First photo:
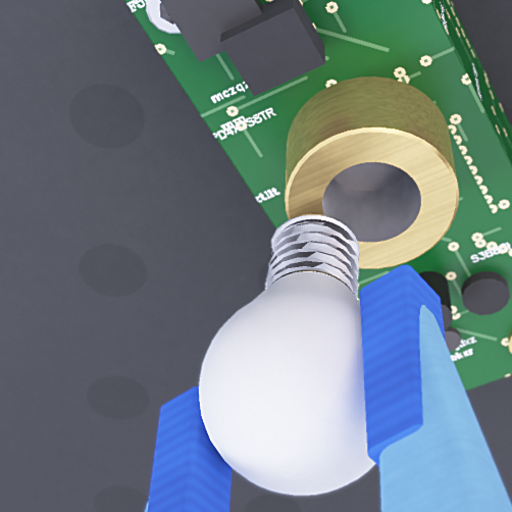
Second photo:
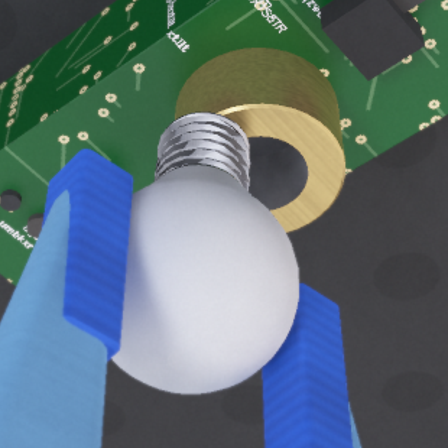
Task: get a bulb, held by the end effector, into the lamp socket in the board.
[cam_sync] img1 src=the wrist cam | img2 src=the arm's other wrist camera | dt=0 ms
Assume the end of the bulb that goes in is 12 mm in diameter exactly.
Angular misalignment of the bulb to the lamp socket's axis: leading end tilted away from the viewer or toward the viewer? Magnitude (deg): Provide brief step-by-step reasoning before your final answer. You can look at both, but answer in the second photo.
If it were straight, the bulb would be seen about 38° from end-on
It's seen about 35° from end-on
Its rear end leans 38 - 35 = 3° toward the viewer, so its leading end points away from the viewer
So: away, 3 degrees

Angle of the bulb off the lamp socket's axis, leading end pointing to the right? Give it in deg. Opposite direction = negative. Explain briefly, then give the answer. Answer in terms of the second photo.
Leading end at x=204, y=147
30 mm back along its center line: x=189, y=306
If it were straight, that would be at x=202, y=317
The difference has a component of 13.4 px to the left
At about 9.14 px/mm, that's 13.4 / 9.14 = 1.5 mm
Its rear end leans asin(1.5 / 30) = 3° that way, so its leading end points to the right
So: +3

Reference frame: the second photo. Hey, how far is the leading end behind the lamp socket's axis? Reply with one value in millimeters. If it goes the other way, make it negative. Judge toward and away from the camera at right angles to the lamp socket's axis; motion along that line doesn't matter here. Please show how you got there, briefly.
The second photo: leading end at x=204, y=147, lamp socket at x=259, y=174
The first photo: leading end at x=315, y=246, lamp socket at x=371, y=203
Let g be the gap along the axis, d the offset away from the second photo's camera, and s the offset to the right in the second photo
s ≈ -7.0 mm
In the second photo it looks -3.7 mm out along the axis: 0.64 g + 0.77 d + 0.02 s = -3.7
In the first photo it looks -7.8 mm across the axis (right is positive): 0.96 d + 0.27 s = -7.8
Solving: g = 1.8 mm, d = -6.2 mm
So: -6.2
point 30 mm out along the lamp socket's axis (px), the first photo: x=382, y=360
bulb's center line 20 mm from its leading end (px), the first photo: x=305, y=352
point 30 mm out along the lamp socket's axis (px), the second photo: x=265, y=343
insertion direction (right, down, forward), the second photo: [0.02, -0.64, 0.77]
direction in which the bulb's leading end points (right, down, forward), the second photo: [0.07, -0.60, 0.80]
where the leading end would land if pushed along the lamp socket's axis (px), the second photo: x=204, y=139
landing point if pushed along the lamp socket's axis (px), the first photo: x=315, y=238

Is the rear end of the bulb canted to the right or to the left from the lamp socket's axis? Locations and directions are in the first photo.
left

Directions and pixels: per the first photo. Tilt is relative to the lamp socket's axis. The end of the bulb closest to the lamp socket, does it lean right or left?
It leans right.
